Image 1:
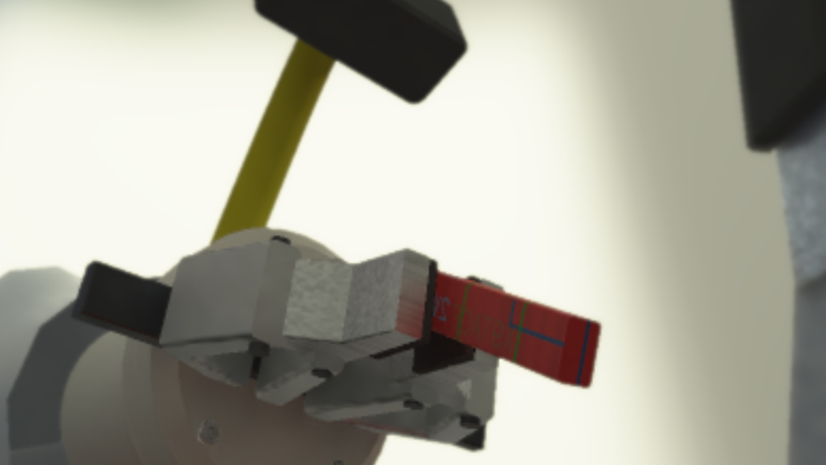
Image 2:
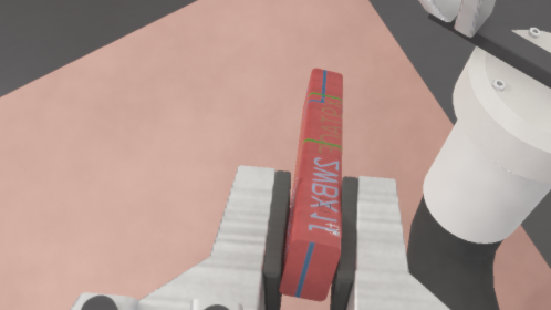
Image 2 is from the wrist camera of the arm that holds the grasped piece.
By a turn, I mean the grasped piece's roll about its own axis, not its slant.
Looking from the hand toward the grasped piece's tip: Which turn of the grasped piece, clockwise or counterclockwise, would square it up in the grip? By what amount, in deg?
Counterclockwise, 8°
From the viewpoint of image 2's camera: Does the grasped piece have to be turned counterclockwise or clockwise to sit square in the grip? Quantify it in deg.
Counterclockwise, 8°
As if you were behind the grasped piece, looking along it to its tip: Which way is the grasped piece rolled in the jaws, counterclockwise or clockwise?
Clockwise
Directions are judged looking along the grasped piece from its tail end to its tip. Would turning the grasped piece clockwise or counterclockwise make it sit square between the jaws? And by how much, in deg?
Counterclockwise, 8°
